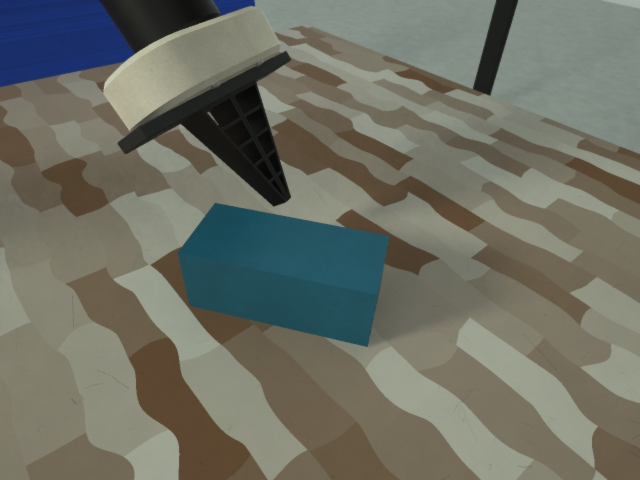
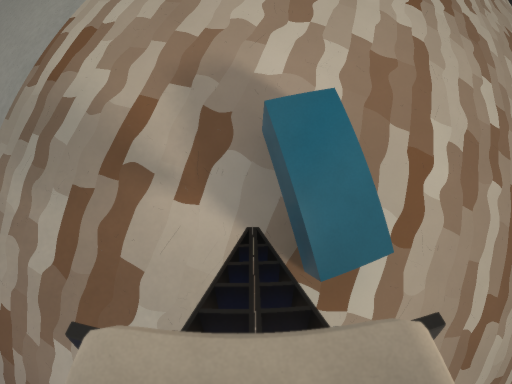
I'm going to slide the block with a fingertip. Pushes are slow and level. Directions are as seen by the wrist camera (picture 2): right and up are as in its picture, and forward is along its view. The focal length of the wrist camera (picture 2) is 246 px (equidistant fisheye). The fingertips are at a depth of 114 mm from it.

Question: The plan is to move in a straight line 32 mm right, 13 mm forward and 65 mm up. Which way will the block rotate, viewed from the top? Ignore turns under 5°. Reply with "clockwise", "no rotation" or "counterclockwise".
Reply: clockwise
